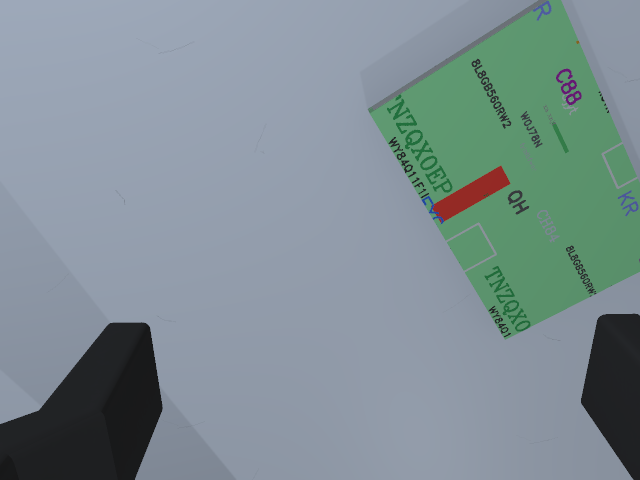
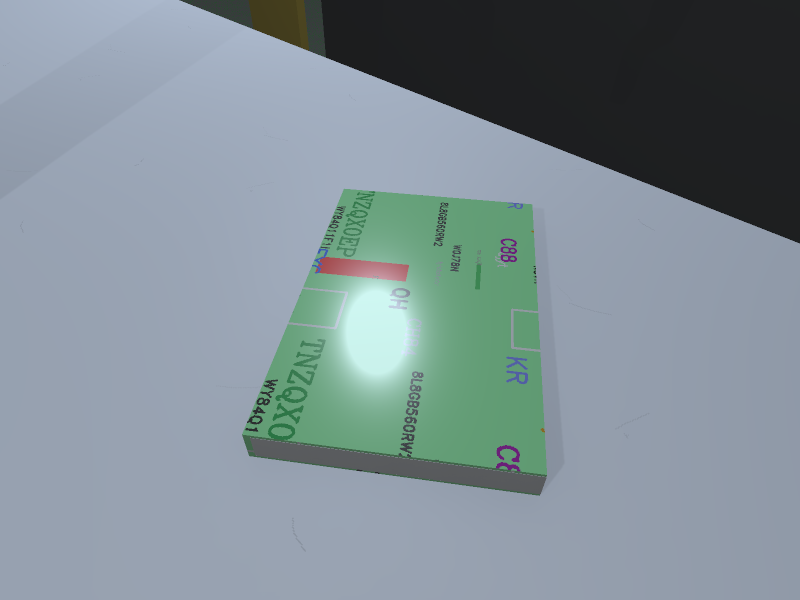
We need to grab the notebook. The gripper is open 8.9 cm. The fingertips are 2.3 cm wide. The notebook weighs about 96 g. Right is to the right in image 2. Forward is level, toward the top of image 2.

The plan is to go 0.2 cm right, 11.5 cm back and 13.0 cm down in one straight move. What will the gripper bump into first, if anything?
Nothing
